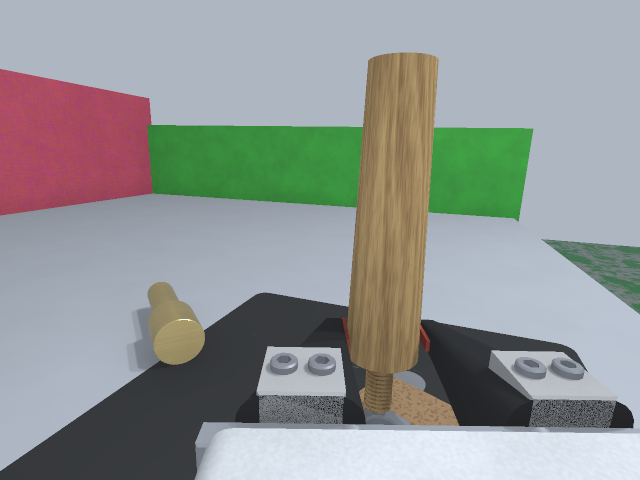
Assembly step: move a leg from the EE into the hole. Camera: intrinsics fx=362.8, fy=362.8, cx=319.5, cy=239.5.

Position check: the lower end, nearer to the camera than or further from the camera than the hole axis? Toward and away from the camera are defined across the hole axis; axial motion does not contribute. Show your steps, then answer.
Lower end at (377, 404), hole at (380, 427)
Gap along the axis ≈ 2.9 mm
Pushed straight in, it lands at (376, 411)
Its miss has a component of 15.5 px further from the camera
Scale that way ≈ 1.97 px/mm
Offset = 15.5 / 1.97 = 7.9 mm
So: Further
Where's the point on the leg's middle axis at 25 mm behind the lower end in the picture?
(381, 343)
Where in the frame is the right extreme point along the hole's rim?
(396, 430)
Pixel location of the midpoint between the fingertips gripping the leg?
(379, 323)
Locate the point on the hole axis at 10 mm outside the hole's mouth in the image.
(382, 402)
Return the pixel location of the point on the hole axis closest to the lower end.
(380, 420)
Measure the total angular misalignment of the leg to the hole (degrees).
0
